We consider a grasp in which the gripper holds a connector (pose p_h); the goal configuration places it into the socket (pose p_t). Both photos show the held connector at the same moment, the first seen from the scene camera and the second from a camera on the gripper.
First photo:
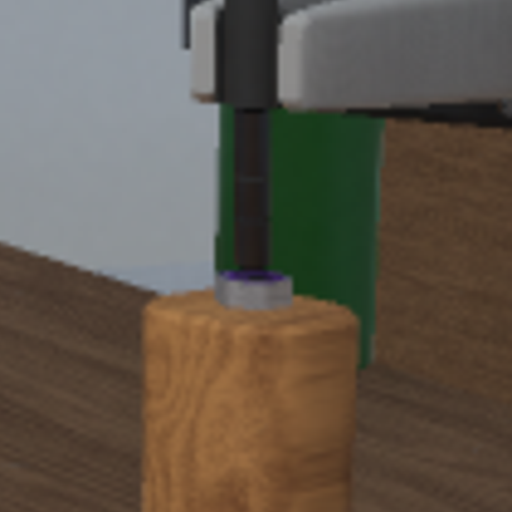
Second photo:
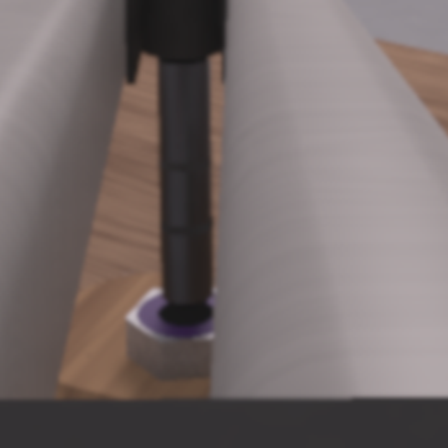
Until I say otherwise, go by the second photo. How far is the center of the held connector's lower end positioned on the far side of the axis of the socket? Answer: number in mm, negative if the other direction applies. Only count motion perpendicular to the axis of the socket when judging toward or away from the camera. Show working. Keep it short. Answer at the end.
The second photo: lower end at [187, 301], socket at [186, 312]
The first photo: lower end at [252, 268], socket at [253, 276]
Let g be the gap along the axis, d the offset away from the second photo's camera, and s the offset to the right in the second photo
s ≈ 0.2 mm
In the second photo it looks 1.3 mm out along the axis: 0.89 g + 0.46 d = 1.3
In the first photo it looks 1.5 mm out along the axis: 0.98 g - 0.17 d + 0.05 s = 1.5
Solving: g = 1.5 mm, d = -0.1 mm
=> -0.1
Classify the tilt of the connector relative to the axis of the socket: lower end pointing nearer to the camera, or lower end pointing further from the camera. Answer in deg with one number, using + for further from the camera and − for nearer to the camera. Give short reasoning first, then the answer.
If it were straight, the connector would be seen about 63° from end-on
It's seen about 69° from end-on
Its rear end leans 69 - 63 = 6° further from the camera, so its lower end points nearer to the camera
=> -6
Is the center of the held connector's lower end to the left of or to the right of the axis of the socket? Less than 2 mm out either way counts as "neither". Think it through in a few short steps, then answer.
Lower end at [187, 301], socket at [186, 312]
Gap along the axis ≈ 1.5 mm
Pushed straight in, it lands at [187, 313]
Its miss has a component of 1.4 px to the right
Scale that way ≈ 8.43 px/mm
Offset = 1.4 / 8.43 = 0.2 mm
=> neither
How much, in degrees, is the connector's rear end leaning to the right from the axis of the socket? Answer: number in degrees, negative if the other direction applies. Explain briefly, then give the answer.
Lower end at [187, 301]
30 mm back along its center line: [183, 50]
If it were straight, that would be at [184, 57]
The difference has a component of 1.2 px to the left
At about 8.55 px/mm, that's 1.2 / 8.55 = 0.1 mm
Its rear end leans asin(0.1 / 30) = 0° that way
=> 0
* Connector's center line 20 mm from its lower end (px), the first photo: [252, 159]
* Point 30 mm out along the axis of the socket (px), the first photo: [256, 109]
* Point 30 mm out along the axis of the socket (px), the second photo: [183, 69]
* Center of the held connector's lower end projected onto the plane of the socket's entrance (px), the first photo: [252, 276]
